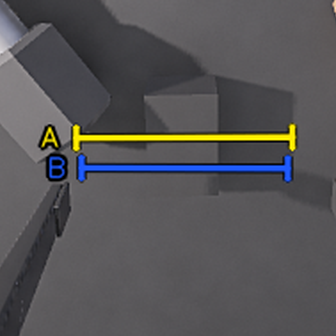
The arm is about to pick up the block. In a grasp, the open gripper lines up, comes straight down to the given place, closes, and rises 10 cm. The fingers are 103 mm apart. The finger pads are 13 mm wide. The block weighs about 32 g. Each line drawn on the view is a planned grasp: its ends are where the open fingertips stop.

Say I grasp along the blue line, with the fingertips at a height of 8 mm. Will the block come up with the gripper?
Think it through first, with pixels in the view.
Open fingertips: [81, 167] and [287, 168]
Way in: clear.
The fingers overlap it by 13 mm from their tips.
Width at the pads: 32 mm
Once gripped, the pads press on it head-on.
Weight: about 32 g
Center of mass: [182, 134], 22 mm horizontally from the middle of where it's gripped
The pads can hold that.
Answer: Yes.
